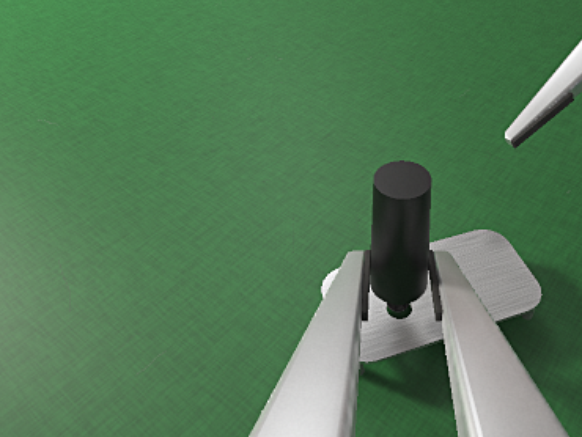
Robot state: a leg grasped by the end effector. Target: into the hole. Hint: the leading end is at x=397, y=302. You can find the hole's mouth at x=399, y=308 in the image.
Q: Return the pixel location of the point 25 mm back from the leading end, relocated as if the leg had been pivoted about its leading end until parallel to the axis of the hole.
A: x=399, y=265
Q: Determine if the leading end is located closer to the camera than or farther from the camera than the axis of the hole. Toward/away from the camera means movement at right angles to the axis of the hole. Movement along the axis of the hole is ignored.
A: closer
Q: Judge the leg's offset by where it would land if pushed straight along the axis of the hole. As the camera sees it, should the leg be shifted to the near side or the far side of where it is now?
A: the far side
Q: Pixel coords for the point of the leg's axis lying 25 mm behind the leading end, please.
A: x=399, y=265
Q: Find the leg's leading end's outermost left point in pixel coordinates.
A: x=386, y=302
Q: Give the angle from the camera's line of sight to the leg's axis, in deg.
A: 34
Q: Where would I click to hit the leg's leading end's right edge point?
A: x=409, y=303
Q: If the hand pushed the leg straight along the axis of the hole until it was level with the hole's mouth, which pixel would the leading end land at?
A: x=397, y=313
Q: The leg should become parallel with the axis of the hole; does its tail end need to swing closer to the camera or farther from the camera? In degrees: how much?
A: 0°
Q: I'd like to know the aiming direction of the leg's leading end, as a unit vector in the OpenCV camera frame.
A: [0.00, 0.65, 0.76]
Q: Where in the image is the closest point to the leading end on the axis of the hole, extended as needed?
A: x=399, y=297
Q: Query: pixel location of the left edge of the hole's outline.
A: x=386, y=307
